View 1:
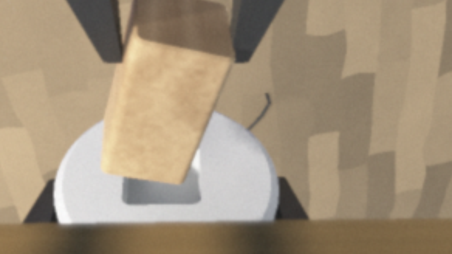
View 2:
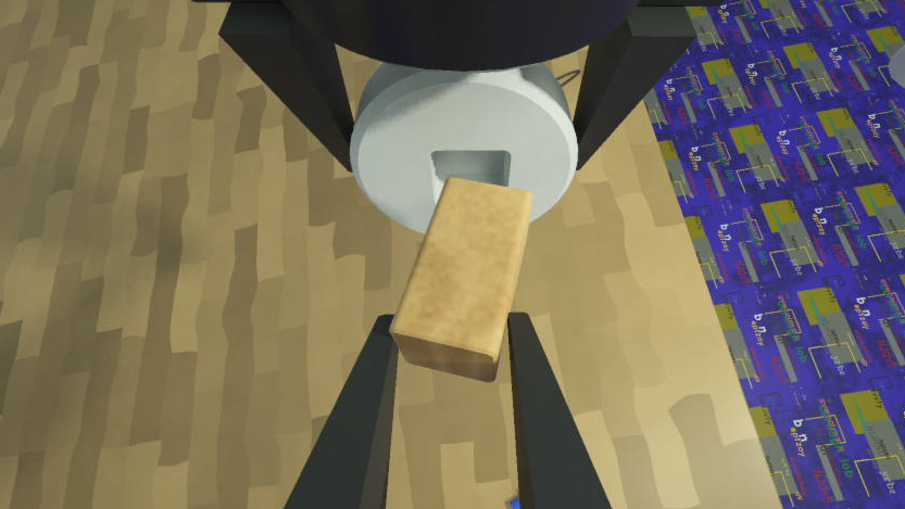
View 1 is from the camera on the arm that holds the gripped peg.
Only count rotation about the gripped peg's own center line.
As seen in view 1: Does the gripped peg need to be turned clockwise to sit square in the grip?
Yes

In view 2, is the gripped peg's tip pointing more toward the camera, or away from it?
Away
